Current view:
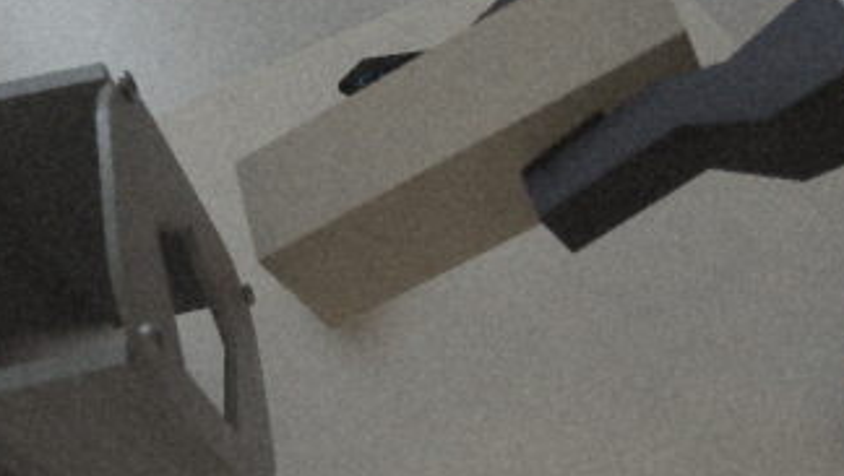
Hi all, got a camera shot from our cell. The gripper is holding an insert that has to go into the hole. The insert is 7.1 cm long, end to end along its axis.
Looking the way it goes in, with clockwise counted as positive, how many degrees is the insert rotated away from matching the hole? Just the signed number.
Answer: +13
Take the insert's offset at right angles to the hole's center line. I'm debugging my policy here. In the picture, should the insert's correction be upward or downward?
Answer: Downward
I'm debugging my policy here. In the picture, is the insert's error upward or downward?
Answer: Upward
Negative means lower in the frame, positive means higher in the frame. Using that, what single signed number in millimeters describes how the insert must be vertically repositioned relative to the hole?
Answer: -8.5 mm
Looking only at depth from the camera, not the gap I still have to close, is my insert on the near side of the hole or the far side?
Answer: It's on the far side.
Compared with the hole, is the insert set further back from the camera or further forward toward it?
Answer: Further back
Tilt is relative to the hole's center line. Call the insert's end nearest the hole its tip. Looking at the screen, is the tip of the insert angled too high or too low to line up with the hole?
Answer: Too low
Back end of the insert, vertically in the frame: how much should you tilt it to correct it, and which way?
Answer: 14°, down
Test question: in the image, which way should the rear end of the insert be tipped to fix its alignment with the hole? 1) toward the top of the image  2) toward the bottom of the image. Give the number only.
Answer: 2
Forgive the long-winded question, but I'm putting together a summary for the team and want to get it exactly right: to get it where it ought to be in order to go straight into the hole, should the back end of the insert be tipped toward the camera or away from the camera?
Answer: Away
